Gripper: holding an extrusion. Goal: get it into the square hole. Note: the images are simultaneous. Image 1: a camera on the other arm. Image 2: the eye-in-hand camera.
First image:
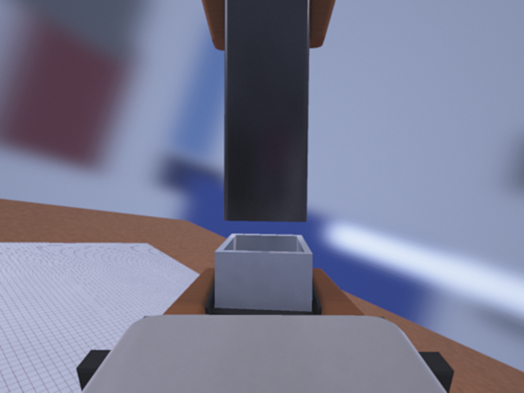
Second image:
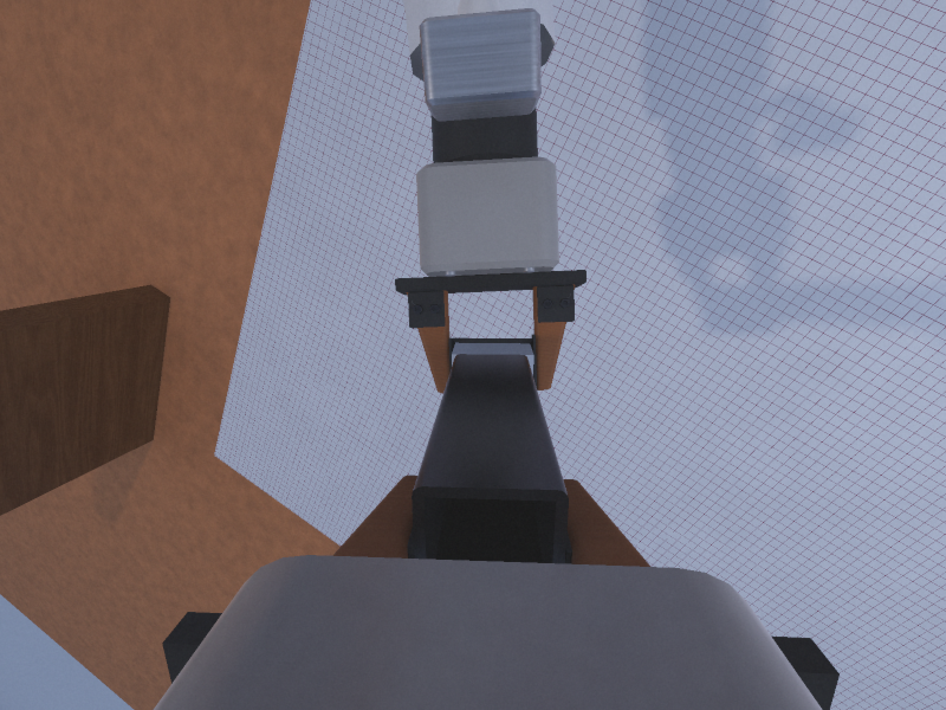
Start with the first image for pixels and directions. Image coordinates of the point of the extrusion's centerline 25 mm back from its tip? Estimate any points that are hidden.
(266, 155)

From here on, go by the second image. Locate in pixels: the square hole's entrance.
(492, 393)

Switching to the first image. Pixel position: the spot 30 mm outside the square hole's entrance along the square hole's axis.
(265, 173)

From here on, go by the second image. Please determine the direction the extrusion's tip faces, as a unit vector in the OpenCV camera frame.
[0.05, -0.26, 0.96]

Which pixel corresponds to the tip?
(490, 389)

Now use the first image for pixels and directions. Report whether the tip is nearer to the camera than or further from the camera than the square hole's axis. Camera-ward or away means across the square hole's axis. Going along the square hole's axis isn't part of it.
Nearer

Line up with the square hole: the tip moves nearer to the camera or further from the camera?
Further

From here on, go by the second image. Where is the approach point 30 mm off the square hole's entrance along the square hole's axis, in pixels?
(492, 421)

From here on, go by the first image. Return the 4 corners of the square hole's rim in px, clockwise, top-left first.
(236, 234), (296, 236), (304, 252), (223, 250)

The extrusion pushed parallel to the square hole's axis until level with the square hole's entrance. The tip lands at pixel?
(265, 245)

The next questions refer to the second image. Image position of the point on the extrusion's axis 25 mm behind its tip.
(490, 413)

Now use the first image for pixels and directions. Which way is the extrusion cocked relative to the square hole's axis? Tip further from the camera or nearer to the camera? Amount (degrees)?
0°

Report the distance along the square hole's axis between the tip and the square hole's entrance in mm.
12 mm

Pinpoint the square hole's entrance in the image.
(265, 242)

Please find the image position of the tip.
(266, 216)

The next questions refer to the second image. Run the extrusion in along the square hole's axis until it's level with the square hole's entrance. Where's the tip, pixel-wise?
(490, 380)
